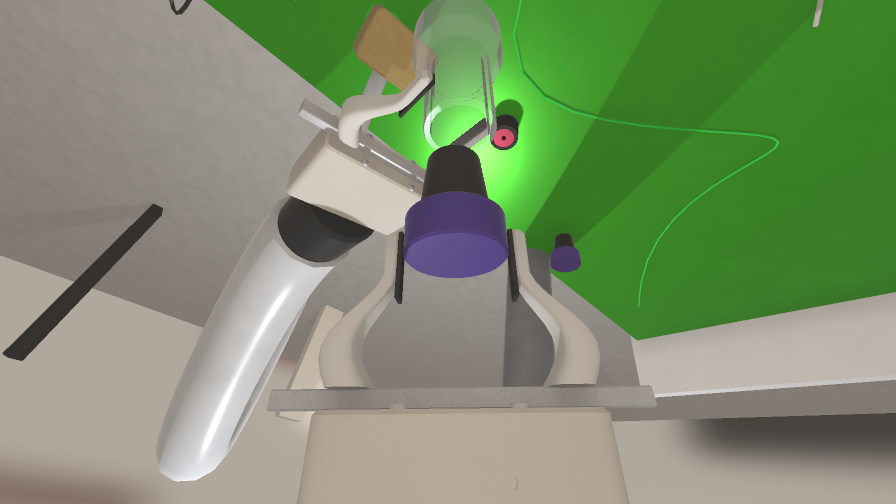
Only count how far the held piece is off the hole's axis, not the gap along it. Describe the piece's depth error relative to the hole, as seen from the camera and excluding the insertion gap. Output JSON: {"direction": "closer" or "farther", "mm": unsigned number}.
{"direction": "closer", "mm": 2}
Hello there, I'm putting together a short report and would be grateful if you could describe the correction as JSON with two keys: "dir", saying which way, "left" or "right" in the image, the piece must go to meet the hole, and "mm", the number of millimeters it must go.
{"dir": "right", "mm": 3}
